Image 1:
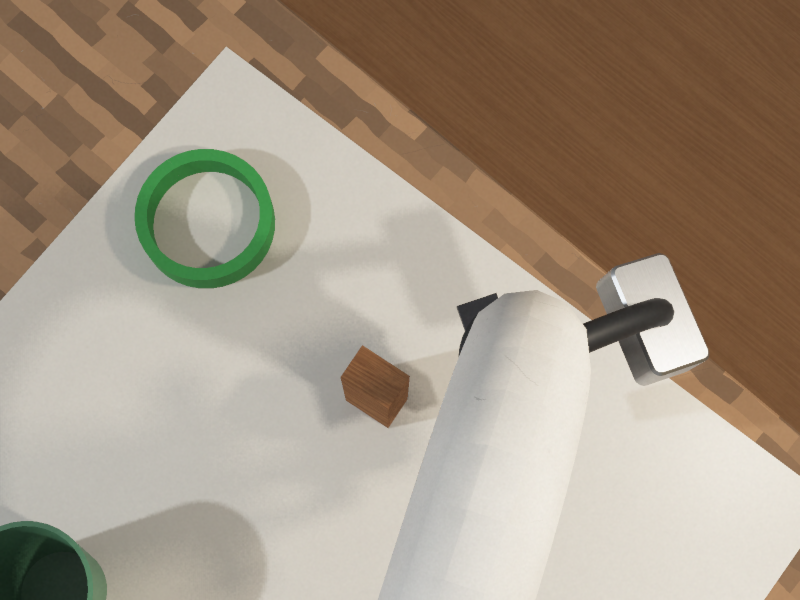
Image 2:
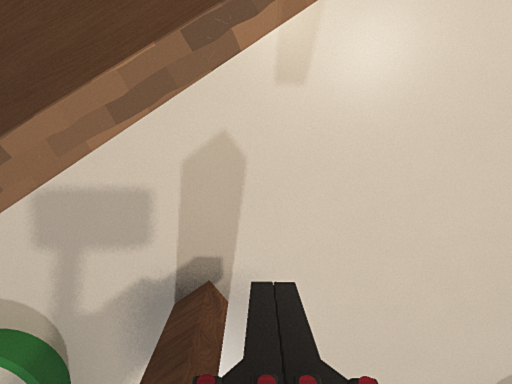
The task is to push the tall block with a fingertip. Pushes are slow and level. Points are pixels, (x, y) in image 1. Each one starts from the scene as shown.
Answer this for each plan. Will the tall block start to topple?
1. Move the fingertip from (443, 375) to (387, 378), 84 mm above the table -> Yes.
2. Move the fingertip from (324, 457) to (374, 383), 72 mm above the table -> Yes.
